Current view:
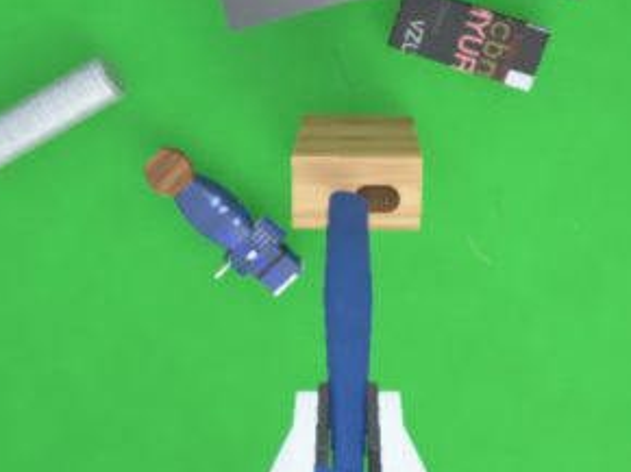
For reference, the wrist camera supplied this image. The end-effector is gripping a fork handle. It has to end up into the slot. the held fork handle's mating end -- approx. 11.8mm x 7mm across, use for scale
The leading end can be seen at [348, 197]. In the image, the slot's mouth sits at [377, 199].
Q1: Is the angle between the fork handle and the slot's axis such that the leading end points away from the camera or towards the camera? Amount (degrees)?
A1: towards, 4°

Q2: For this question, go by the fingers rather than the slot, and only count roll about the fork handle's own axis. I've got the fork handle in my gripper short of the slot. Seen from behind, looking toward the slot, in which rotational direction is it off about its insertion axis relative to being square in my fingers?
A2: Clockwise

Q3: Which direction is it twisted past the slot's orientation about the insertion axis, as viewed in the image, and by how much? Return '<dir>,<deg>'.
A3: clockwise,19

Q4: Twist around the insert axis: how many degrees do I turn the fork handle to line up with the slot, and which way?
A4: 19°, counterclockwise

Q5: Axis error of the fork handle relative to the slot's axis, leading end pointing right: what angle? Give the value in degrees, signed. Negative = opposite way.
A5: -1

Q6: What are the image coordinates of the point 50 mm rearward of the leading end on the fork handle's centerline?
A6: [348, 284]

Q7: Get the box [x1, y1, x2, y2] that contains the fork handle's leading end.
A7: [336, 189, 359, 205]

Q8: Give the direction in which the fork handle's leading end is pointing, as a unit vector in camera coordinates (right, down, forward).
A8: [0.00, -0.38, 0.93]

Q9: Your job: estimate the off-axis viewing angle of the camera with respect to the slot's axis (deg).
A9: 20°

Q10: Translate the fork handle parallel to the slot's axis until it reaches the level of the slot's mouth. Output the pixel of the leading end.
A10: [348, 196]

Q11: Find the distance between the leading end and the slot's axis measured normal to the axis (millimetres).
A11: 8.6 mm
